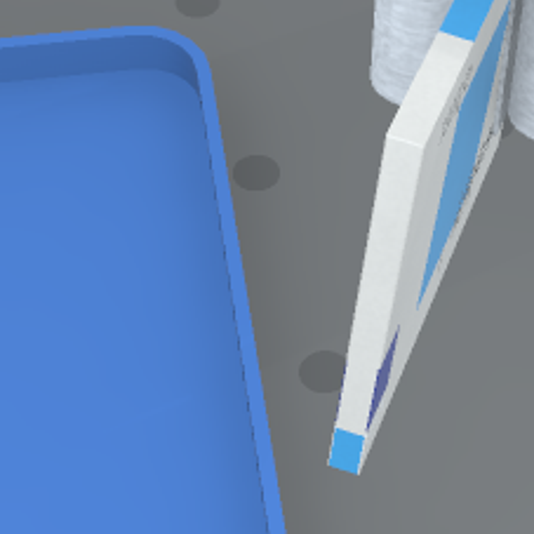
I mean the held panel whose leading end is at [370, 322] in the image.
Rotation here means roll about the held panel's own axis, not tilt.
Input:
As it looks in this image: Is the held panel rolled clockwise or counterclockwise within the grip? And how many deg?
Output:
Clockwise, 4 degrees
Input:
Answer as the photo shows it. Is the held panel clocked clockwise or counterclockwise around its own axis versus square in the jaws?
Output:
Clockwise
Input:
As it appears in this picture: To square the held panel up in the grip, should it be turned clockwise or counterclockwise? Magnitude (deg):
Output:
Counterclockwise, 4 degrees
